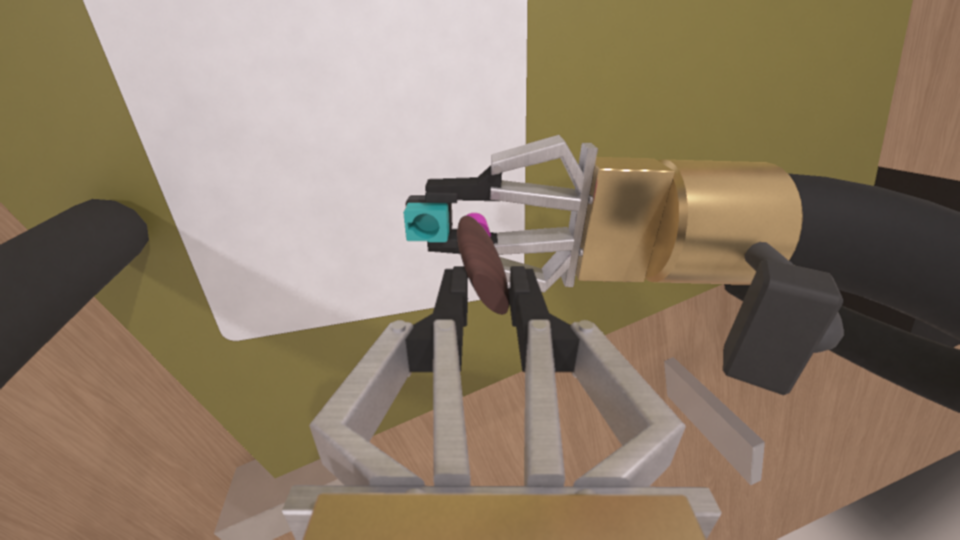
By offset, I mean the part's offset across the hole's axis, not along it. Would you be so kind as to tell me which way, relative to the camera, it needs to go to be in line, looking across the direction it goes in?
Away from the camera
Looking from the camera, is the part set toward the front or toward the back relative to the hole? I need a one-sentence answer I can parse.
It is set toward the front.
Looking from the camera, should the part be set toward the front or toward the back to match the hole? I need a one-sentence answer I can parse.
It should be set toward the back.
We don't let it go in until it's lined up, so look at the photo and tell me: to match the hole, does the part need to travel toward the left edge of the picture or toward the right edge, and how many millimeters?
Toward the left edge, 26.4 mm
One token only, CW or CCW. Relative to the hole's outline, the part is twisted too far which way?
CCW
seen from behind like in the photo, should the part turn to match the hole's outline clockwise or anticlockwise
clockwise
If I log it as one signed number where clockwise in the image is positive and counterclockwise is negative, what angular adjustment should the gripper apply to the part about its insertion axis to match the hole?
32°
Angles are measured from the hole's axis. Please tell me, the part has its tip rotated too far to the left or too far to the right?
Too far to the left.
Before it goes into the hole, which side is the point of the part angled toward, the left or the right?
It's angled toward the left.
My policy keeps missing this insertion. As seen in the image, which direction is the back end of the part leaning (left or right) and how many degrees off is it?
Right, 8 degrees
